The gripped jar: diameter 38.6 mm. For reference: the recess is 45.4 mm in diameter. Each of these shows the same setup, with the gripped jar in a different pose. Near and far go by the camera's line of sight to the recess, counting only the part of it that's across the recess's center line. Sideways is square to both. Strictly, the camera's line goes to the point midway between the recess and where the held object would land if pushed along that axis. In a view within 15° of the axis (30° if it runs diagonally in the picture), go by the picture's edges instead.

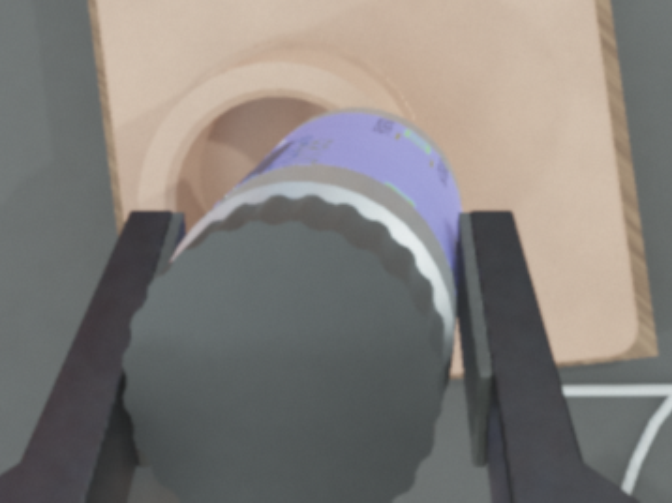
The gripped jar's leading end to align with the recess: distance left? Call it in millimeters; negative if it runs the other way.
+16.0
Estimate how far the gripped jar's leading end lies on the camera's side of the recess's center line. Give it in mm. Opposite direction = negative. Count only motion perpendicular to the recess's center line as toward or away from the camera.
+12.2
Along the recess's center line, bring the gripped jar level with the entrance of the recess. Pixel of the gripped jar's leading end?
(367, 178)

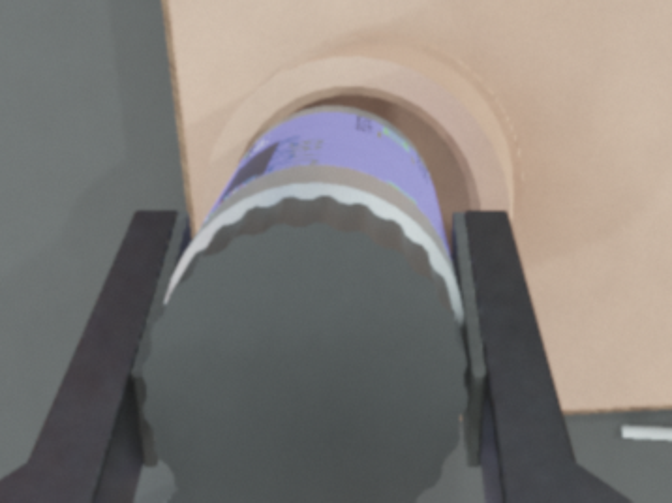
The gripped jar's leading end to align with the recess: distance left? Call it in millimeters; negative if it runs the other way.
-3.2
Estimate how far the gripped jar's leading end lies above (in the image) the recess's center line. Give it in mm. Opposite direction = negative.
+2.2
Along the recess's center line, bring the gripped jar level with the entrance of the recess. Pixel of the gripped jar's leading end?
(336, 201)

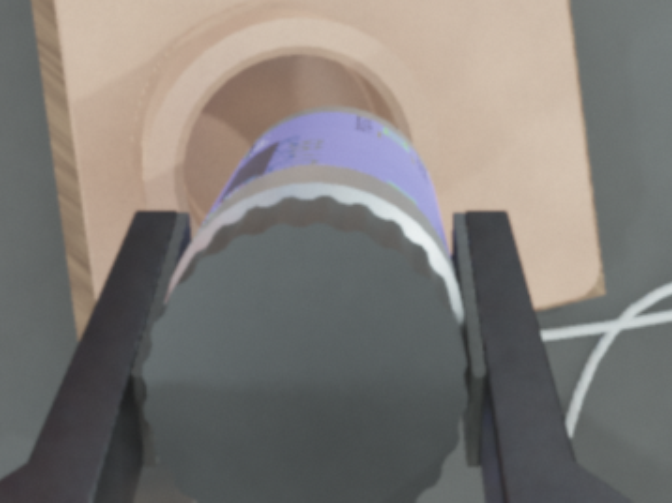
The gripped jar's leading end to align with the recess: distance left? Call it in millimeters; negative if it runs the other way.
+4.6
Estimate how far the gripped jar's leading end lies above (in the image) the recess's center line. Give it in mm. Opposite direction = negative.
-4.6
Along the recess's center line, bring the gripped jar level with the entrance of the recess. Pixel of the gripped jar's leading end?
(320, 188)
